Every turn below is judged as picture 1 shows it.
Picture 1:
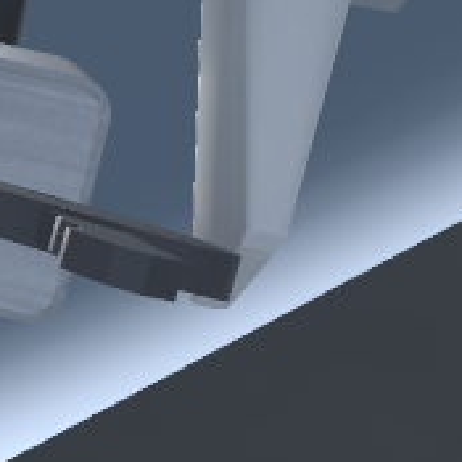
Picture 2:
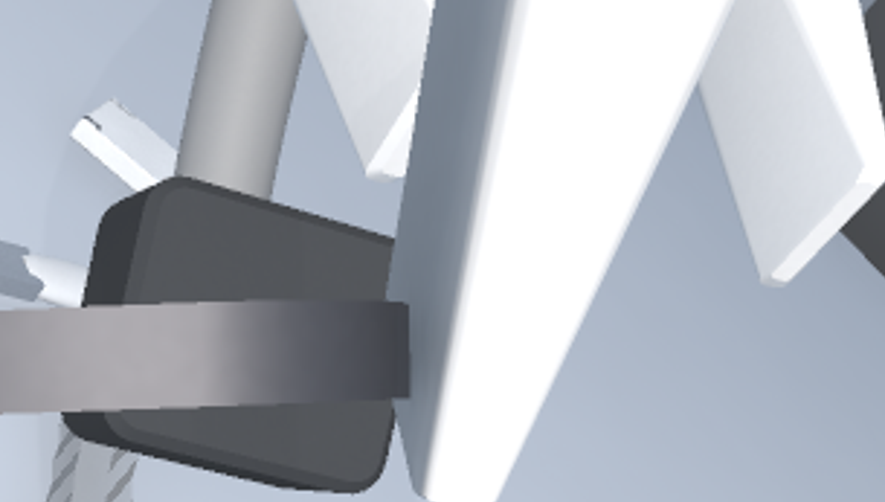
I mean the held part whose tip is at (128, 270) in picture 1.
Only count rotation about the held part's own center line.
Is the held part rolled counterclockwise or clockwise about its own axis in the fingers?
clockwise

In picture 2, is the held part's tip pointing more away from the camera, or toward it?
away
